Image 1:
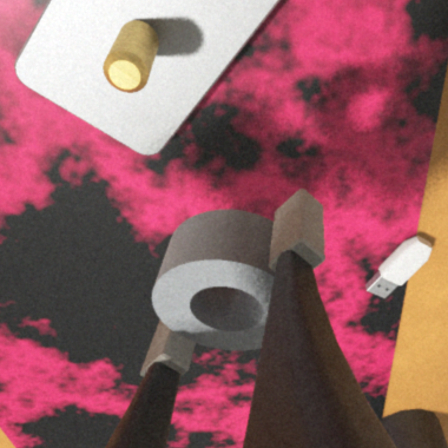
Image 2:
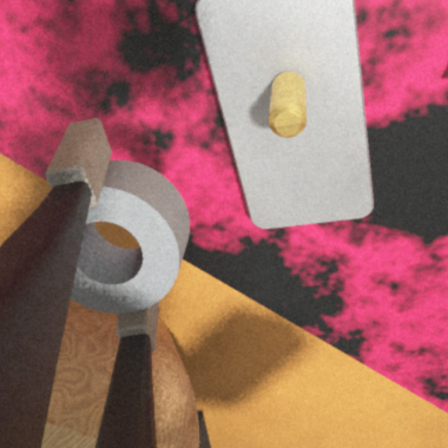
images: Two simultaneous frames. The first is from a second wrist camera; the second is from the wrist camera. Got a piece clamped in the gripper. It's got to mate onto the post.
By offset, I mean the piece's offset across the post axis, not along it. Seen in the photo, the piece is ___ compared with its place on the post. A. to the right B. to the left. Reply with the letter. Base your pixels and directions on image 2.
B

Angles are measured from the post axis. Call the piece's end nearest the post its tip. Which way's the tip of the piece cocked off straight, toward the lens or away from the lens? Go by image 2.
Away

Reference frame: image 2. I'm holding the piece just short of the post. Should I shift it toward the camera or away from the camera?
I should shift it toward the camera.

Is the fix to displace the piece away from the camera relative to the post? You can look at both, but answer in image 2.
No

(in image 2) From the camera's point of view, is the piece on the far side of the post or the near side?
The far side
